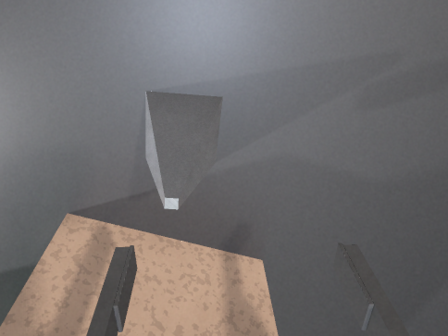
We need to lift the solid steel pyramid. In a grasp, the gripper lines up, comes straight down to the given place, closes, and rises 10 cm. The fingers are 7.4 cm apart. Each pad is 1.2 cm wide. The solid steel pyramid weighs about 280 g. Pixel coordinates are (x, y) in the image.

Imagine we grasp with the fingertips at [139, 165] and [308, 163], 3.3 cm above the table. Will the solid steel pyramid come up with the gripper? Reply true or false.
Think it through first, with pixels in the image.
Way in: clear.
The fingers overlap it by 2.9 cm from their tips.
Width at the pads: 2.0 cm
Once gripped, the pads press on it about 15° from head-on.
Weight: about 280 g
Center of mass: [180, 144], 0.2 cm horizontally from the middle of where it's gripped
The pads can hold that.
Answer: true
